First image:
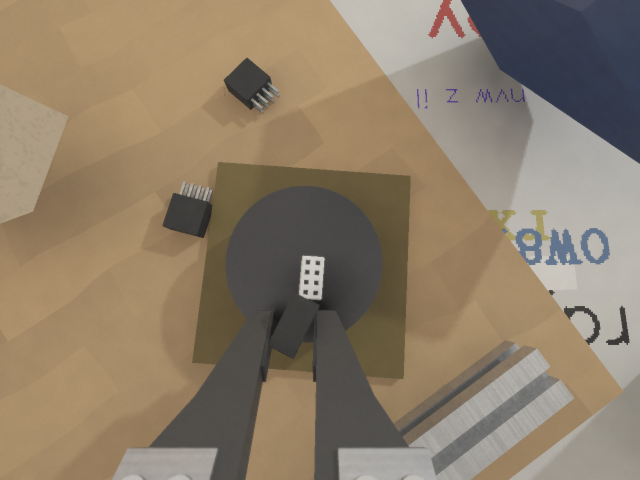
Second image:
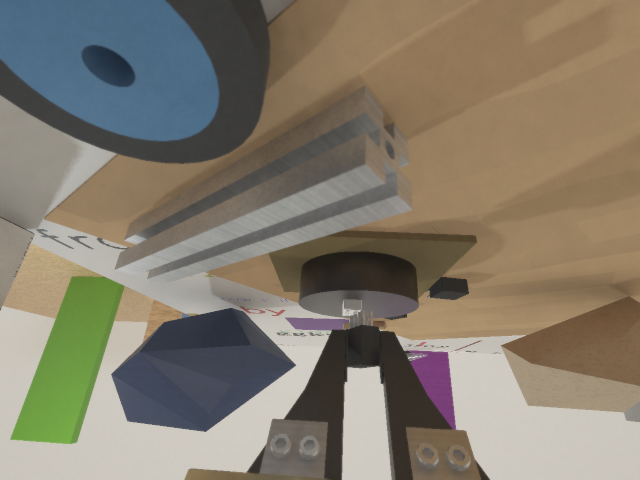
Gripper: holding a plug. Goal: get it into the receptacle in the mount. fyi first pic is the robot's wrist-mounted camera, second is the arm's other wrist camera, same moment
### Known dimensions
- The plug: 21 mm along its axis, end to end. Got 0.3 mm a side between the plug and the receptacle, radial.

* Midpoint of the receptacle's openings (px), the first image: (311, 277)
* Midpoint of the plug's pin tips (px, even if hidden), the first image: (299, 318)
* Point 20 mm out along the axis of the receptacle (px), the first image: (309, 274)
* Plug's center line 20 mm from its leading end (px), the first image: (293, 326)
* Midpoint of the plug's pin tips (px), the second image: (361, 313)
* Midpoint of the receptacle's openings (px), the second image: (351, 313)
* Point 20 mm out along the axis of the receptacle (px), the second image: (351, 358)
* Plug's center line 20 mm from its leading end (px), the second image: (361, 364)
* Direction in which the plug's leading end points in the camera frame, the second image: [0.04, -0.90, 0.43]
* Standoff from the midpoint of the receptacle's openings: 3.1 mm
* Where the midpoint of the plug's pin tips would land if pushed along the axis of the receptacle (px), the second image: (360, 306)
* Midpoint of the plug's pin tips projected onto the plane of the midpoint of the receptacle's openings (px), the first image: (299, 318)
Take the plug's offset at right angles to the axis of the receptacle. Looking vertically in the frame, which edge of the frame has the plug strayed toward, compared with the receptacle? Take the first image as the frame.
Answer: The bottom edge
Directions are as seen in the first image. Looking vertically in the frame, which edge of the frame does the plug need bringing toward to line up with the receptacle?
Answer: The top edge
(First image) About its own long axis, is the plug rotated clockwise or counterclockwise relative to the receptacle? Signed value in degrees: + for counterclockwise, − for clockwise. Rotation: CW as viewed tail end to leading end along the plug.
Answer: -23
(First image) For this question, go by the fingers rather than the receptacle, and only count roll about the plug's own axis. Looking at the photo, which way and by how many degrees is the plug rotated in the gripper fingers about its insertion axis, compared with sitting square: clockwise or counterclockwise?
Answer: clockwise, 27°
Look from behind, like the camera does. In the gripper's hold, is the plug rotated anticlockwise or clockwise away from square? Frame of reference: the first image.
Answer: It's rotated clockwise by 27 degrees.
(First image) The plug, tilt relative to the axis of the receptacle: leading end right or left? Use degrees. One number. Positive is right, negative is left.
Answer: 1
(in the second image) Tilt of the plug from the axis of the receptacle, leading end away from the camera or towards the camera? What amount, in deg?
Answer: Away, 1 degree
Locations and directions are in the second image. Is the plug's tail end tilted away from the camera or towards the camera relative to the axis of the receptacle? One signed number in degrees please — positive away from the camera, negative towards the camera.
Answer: -1
